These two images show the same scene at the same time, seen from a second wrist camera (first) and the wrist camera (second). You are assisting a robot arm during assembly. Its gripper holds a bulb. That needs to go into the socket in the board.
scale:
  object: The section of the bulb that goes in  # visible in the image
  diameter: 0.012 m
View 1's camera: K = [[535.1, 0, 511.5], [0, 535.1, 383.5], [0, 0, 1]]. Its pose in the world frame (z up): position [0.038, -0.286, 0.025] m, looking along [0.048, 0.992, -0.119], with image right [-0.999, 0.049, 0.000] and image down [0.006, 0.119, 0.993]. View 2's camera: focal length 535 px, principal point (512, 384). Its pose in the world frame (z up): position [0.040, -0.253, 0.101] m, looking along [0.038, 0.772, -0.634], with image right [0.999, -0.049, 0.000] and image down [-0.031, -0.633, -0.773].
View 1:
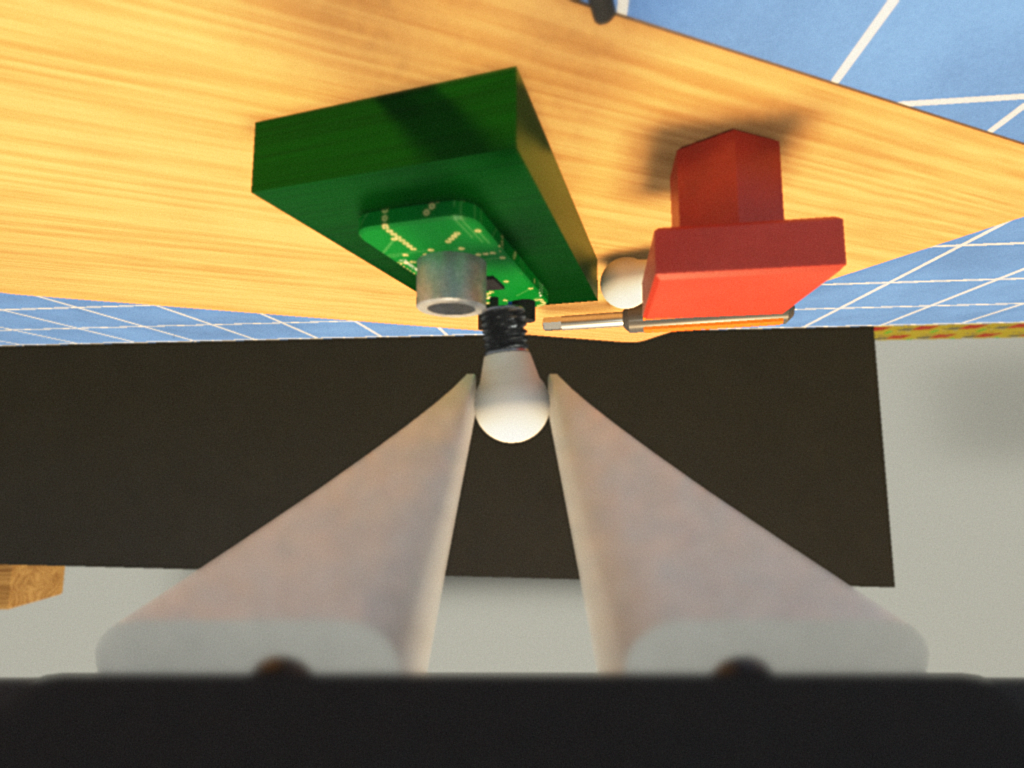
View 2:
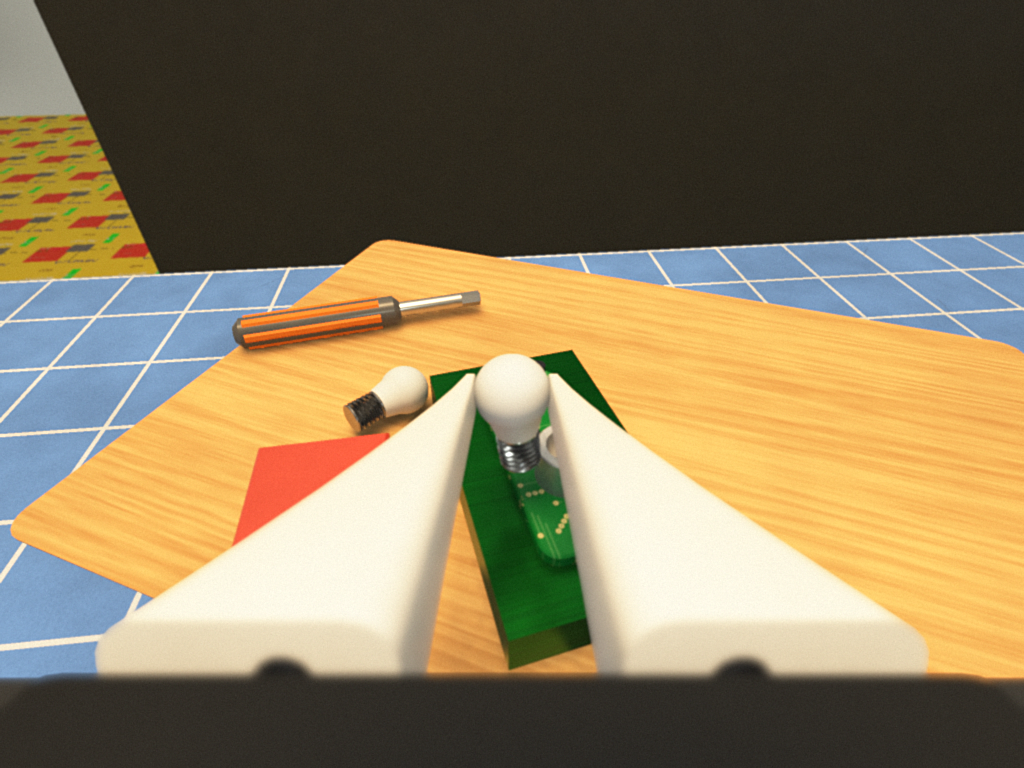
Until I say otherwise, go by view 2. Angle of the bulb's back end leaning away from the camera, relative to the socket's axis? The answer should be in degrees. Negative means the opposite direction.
-1
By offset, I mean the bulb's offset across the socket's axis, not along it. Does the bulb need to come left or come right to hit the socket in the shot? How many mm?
Right, 13.5 mm
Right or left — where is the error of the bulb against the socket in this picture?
Left
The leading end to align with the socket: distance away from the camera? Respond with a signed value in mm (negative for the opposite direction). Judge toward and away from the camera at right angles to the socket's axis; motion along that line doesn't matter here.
9.0
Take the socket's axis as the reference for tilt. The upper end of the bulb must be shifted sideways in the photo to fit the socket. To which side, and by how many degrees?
Right, 6°
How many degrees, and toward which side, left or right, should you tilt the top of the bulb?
6 degrees, right
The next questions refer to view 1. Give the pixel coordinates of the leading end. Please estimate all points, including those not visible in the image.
(502, 310)
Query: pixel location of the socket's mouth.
(451, 309)
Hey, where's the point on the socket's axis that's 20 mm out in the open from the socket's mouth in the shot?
(450, 381)
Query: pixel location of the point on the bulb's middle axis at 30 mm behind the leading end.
(514, 425)
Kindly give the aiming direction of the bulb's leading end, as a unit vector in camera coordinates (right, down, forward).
[-0.10, -0.99, 0.12]
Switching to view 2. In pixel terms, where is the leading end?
(520, 458)
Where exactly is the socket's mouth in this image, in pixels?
(568, 444)
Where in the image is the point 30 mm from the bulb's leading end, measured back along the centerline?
(509, 375)
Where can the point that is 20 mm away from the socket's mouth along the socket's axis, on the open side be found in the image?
(573, 393)
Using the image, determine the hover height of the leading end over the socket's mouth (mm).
2.4 mm
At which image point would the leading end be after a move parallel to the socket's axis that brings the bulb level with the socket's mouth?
(520, 463)
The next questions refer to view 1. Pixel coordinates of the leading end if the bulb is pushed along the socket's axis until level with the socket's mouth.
(502, 301)
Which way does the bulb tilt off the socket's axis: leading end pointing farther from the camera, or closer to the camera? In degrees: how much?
0 degrees
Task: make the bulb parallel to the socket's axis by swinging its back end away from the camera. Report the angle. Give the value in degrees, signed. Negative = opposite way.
0
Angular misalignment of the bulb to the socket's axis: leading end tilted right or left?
left
